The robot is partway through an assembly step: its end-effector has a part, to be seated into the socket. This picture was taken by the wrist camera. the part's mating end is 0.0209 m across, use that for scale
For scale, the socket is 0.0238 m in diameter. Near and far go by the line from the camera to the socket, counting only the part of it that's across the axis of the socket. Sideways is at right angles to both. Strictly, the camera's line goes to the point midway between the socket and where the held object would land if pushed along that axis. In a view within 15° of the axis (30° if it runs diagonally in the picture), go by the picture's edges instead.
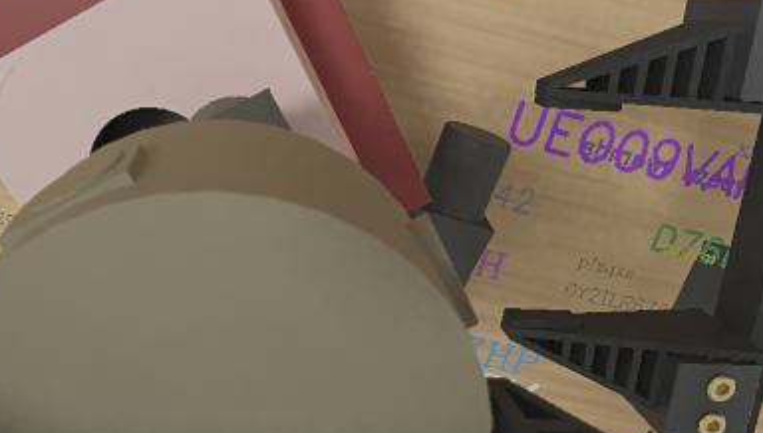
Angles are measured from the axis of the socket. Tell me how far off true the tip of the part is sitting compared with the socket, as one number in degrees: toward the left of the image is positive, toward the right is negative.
2°
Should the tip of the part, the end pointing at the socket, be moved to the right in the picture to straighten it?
Yes
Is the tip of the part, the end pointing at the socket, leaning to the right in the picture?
No
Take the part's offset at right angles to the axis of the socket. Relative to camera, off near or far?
Near
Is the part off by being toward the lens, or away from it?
Toward the lens, 10.1 mm.
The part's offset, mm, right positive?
12.7 mm
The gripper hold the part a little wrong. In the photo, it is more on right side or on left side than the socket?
Right side
